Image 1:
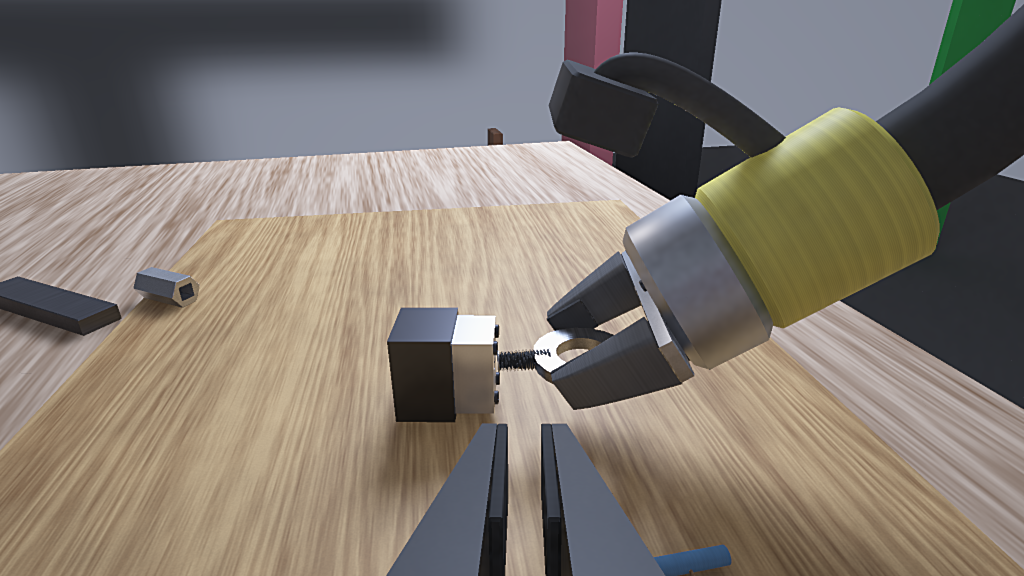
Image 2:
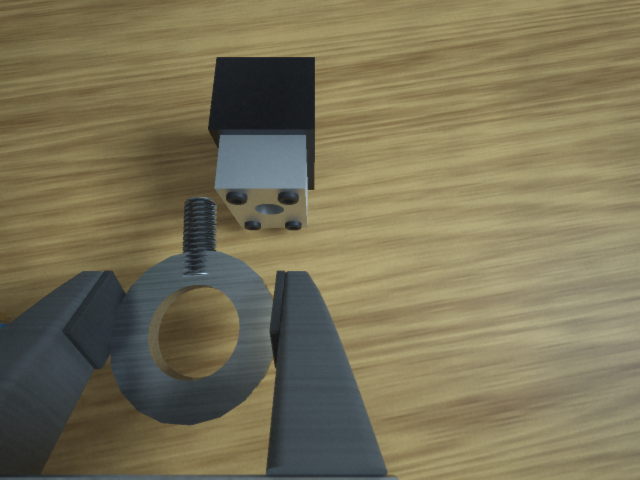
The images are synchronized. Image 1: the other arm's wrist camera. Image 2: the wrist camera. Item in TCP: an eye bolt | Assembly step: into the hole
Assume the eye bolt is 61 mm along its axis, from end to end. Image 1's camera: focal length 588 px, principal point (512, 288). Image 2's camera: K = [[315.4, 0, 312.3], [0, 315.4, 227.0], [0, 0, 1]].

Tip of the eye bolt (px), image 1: (497, 361)
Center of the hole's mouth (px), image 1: (494, 360)
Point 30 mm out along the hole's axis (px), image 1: (556, 360)
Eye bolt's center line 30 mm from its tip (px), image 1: (564, 358)
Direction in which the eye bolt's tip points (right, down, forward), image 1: [-1.00, 0.04, -0.06]
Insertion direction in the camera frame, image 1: [-1.00, 0.00, 0.02]
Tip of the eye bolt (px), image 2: (200, 202)
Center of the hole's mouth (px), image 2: (269, 209)
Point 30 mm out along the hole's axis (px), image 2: (265, 295)
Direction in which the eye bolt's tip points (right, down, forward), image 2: [-0.09, -0.95, 0.31]
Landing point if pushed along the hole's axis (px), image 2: (201, 195)
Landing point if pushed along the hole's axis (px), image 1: (492, 361)
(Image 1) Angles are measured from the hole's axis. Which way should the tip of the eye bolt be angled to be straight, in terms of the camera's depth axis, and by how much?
Away from the camera, 4°
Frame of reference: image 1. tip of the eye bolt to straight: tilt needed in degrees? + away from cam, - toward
+4°
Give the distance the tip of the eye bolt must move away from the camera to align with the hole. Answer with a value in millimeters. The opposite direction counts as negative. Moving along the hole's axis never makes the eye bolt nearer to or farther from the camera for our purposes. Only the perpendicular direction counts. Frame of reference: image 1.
+23.1
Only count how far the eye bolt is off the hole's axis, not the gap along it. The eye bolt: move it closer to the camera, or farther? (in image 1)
Farther
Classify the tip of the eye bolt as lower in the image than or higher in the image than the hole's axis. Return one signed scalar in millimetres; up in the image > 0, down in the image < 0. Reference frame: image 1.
-0.6
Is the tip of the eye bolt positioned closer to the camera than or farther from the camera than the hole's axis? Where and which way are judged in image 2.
Closer
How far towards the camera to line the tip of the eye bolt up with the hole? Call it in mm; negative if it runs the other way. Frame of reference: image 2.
-6.6
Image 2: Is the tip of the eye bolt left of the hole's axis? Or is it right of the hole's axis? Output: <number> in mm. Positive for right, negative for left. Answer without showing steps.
-22.2
